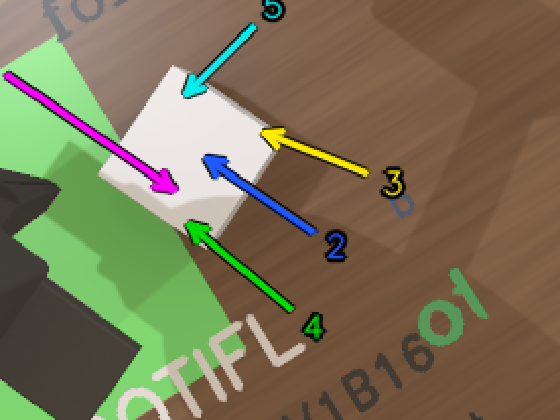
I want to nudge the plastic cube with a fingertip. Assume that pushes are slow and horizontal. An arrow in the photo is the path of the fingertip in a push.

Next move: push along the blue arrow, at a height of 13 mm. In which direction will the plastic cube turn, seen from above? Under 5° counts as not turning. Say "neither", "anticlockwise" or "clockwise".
neither
